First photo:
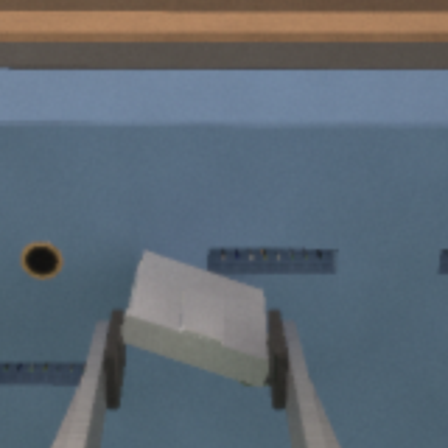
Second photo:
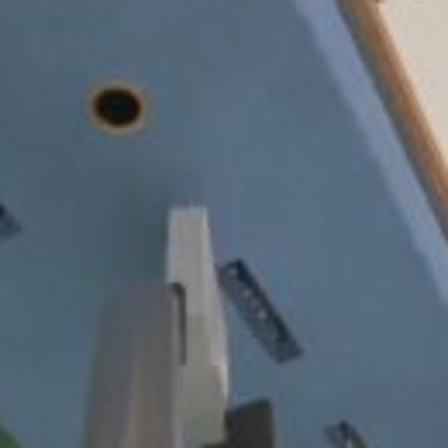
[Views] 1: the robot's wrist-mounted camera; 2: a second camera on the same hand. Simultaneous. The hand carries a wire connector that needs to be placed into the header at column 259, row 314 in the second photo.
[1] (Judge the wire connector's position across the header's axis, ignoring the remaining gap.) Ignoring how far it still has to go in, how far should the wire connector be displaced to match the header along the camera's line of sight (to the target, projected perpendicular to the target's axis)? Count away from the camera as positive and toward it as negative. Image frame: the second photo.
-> +12 mm
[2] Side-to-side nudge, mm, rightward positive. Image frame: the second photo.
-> 10 mm
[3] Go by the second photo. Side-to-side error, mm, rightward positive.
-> -10 mm
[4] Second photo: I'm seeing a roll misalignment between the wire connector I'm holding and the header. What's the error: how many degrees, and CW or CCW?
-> 20° CW
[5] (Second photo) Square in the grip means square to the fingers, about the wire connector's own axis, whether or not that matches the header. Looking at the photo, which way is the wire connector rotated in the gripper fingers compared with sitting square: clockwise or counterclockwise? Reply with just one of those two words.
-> clockwise
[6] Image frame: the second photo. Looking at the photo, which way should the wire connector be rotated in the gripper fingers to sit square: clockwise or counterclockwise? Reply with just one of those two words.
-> counterclockwise
